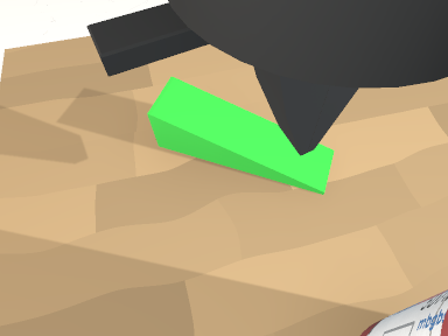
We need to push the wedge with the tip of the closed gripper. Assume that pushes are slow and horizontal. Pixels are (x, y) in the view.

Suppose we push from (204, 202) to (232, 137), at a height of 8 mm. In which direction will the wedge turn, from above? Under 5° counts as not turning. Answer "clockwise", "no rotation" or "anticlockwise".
anticlockwise
